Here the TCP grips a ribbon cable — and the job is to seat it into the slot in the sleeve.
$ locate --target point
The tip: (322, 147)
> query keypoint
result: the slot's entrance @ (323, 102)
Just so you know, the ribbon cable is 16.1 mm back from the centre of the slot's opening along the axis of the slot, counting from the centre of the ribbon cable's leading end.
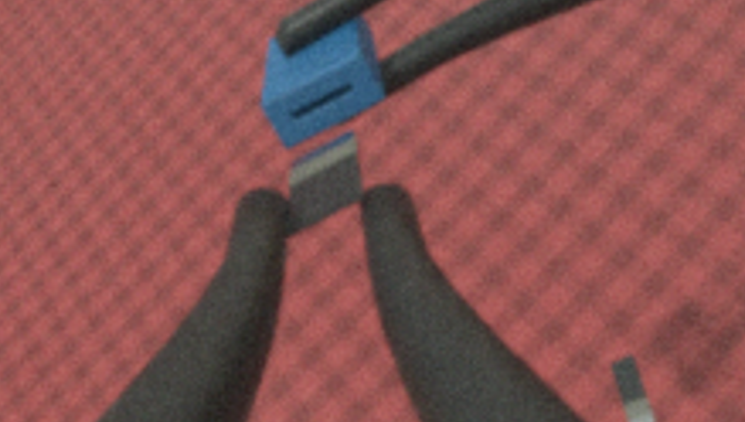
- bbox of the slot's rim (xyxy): [291, 83, 354, 121]
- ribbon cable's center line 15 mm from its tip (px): (324, 183)
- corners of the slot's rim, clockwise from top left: (291, 114), (350, 83), (354, 90), (296, 121)
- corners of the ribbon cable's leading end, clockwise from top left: (290, 161), (352, 128), (355, 133), (293, 166)
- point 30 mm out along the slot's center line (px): (325, 197)
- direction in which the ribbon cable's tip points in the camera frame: [0.01, -0.12, 0.99]
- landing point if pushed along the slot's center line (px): (321, 102)
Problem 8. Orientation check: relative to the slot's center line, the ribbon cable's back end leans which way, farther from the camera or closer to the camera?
closer
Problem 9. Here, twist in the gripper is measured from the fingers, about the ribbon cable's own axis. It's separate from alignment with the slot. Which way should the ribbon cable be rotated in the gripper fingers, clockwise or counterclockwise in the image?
Clockwise
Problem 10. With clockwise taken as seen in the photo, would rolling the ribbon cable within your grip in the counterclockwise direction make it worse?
Yes
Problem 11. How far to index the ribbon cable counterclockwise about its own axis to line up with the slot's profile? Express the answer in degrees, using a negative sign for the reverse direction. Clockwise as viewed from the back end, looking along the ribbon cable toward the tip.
0
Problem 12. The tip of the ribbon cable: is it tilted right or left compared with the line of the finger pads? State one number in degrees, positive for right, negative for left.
0
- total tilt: 7°
